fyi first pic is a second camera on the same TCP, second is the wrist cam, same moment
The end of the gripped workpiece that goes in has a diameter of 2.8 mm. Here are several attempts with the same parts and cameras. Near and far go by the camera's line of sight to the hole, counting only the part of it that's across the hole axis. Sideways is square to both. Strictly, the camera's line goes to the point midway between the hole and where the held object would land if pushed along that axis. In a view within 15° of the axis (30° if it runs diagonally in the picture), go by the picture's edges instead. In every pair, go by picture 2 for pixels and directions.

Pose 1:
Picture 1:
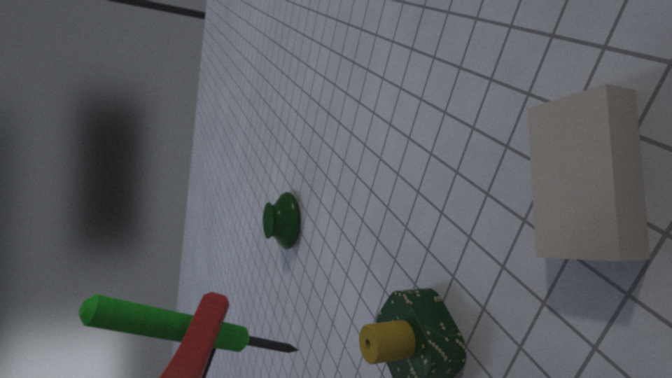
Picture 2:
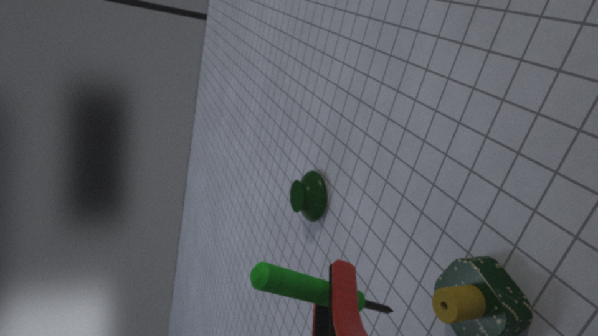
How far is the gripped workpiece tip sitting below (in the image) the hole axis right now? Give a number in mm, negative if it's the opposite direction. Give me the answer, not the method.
-1.1
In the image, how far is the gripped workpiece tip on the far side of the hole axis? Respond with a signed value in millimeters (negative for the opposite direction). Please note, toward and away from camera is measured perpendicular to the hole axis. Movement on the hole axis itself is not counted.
-2.4
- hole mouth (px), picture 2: (444, 306)

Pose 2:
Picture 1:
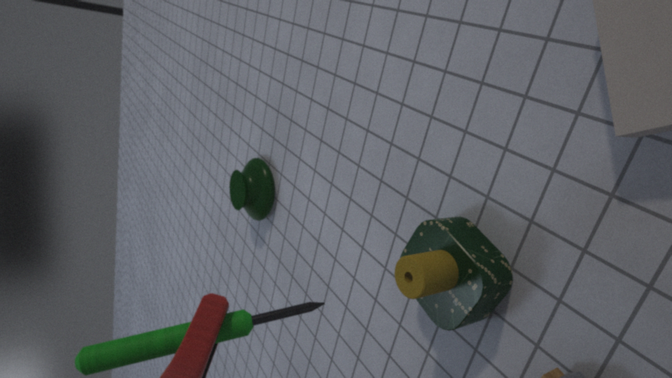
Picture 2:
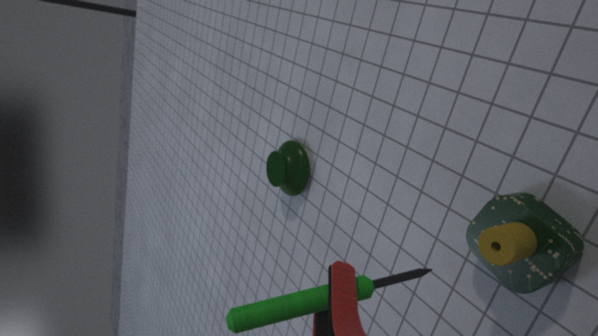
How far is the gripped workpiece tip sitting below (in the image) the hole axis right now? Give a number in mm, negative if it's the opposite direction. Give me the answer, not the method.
1.1
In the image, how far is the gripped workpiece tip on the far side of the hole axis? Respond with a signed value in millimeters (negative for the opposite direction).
7.6
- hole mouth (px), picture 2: (495, 246)

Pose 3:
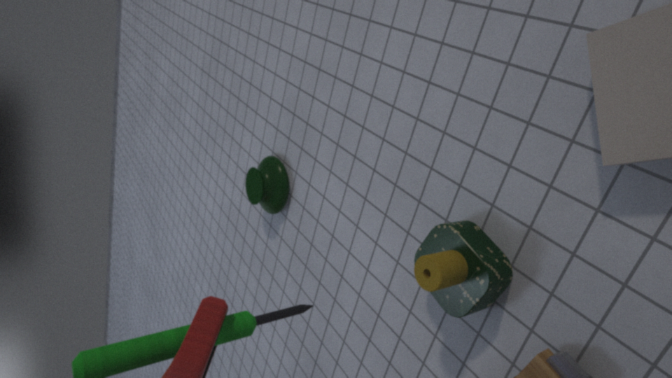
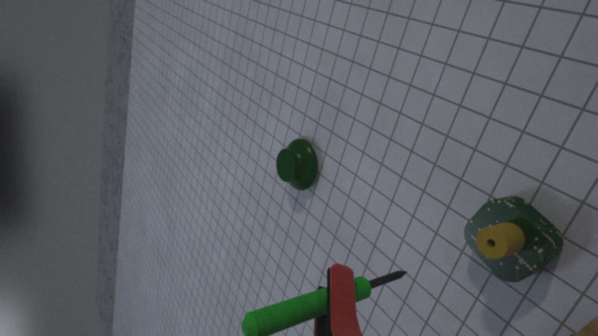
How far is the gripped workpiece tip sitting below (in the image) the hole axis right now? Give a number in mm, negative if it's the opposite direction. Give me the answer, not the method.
0.1
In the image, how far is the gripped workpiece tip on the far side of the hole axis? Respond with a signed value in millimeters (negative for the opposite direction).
8.4
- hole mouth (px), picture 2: (491, 243)
